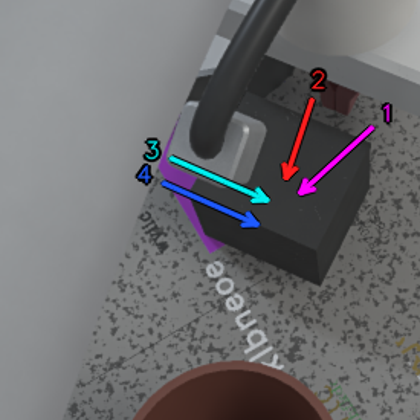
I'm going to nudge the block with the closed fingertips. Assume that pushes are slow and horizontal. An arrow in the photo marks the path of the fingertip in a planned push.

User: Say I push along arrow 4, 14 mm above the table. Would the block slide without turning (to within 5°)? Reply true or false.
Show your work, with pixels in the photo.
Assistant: The push goes from (163, 183) to (256, 224).
In the photo, it goes mostly right.
The center of mass is at (284, 190). Projected to the push's height, it's at (286, 201).
The push's line passes below the center of mass.
Pushing right, below the center of mass, turns it counterclockwise.
Answer: false
